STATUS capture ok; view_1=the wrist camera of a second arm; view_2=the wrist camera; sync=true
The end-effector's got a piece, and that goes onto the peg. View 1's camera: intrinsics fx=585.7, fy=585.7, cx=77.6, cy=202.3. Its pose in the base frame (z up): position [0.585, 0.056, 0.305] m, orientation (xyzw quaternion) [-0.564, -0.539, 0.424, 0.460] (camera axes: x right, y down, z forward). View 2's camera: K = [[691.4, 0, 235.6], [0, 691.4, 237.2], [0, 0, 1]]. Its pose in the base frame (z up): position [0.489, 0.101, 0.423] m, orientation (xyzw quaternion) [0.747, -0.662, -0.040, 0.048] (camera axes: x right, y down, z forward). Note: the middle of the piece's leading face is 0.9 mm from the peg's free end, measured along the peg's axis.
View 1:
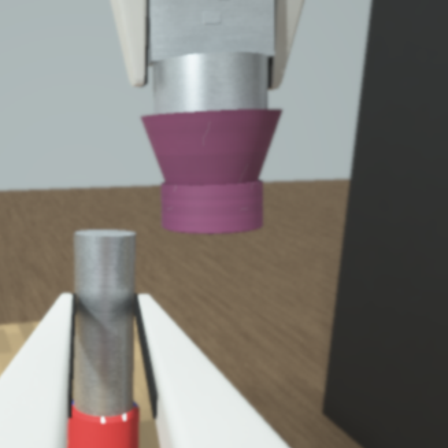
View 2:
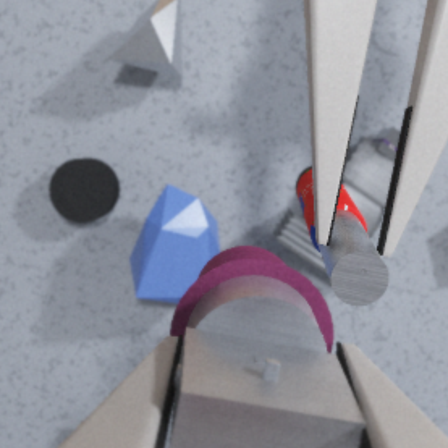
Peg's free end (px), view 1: (105, 233)
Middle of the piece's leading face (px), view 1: (211, 226)
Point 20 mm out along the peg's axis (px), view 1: (106, 139)
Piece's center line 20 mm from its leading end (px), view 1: (210, 138)
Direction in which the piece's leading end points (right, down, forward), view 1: [0.04, 0.99, 0.10]
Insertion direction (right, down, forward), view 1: [-0.01, 1.00, 0.05]
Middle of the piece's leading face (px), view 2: (245, 293)
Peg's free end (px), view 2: (360, 279)
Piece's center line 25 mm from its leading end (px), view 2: (251, 337)
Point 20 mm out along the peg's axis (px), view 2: (375, 314)
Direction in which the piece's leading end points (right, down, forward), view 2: [-0.04, -0.25, 0.97]
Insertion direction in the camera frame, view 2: [0.02, -0.29, 0.96]
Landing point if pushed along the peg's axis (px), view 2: (245, 292)
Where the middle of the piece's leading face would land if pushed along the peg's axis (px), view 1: (211, 230)
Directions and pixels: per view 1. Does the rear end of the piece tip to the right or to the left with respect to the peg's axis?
Left
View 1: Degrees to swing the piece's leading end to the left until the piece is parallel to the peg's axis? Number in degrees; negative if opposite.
2
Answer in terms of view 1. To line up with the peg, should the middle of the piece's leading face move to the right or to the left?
Left
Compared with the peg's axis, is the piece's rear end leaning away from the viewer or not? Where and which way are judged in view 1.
No
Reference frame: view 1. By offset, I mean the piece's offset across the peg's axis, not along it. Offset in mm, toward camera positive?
-11 mm
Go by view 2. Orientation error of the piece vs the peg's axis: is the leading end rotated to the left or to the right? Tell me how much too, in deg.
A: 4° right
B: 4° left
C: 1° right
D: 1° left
B
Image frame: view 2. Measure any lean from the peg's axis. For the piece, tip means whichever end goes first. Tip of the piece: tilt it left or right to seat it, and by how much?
Right by 4°
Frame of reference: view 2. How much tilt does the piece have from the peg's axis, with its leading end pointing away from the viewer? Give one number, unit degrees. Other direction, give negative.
1
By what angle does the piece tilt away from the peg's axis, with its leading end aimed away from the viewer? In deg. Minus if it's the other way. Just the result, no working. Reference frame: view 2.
1
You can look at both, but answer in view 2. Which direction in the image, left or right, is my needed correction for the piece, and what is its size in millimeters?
Right, 26 mm
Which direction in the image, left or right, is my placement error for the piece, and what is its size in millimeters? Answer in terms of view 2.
Left, 26 mm
